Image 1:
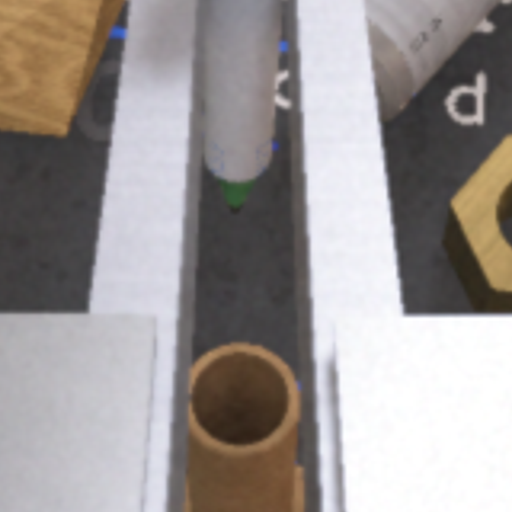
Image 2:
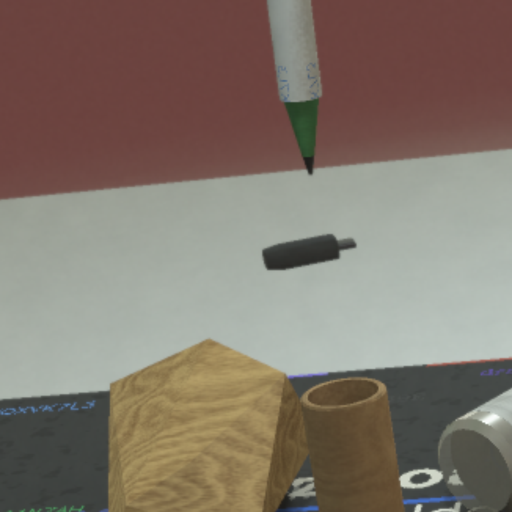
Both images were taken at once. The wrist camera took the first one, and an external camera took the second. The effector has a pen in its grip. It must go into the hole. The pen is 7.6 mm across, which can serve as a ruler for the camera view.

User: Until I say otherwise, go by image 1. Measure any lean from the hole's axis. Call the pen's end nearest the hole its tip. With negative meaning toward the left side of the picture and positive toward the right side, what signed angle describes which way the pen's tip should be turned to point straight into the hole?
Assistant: +2°

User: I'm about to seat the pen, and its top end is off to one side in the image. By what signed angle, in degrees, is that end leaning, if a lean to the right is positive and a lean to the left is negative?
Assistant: 2°

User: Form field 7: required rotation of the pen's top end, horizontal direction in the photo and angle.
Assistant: Left, 2°

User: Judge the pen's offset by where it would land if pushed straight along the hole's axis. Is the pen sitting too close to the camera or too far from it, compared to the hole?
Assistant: Too far

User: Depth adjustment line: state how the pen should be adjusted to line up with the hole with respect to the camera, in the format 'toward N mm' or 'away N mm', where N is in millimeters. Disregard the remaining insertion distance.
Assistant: toward 7 mm
